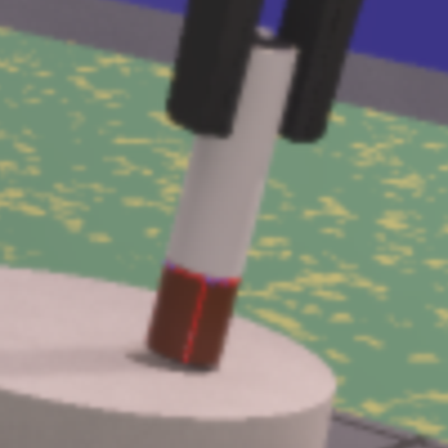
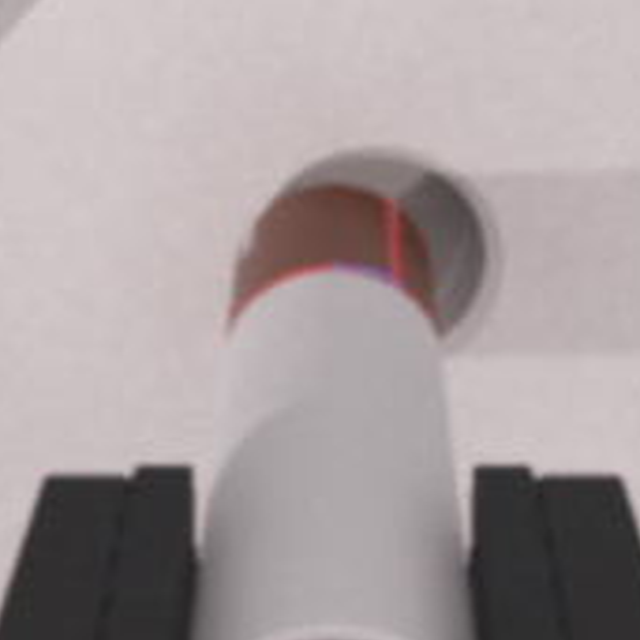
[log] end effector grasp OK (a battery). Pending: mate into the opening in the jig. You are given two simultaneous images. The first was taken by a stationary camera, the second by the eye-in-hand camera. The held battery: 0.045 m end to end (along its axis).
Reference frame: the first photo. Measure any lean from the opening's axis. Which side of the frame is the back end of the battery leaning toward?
Right

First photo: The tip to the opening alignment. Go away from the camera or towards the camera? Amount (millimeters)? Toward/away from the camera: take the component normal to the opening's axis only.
1.7 mm towards

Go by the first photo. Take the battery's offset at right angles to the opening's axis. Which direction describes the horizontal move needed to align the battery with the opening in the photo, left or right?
Left

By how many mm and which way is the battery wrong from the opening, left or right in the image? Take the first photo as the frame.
1.6 mm right
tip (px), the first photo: [182, 354]
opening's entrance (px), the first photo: [169, 357]
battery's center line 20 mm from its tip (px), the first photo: [217, 211]
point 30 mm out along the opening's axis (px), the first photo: [208, 141]
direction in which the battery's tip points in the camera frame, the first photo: [-0.22, 0.95, 0.22]
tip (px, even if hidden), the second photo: [333, 275]
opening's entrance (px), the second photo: [376, 267]
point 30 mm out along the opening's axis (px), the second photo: [424, 569]
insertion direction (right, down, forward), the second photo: [-0.05, -0.46, 0.88]
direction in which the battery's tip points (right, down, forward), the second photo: [0.00, -0.43, 0.90]
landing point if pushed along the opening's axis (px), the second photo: [332, 271]
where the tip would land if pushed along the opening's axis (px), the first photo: [181, 357]
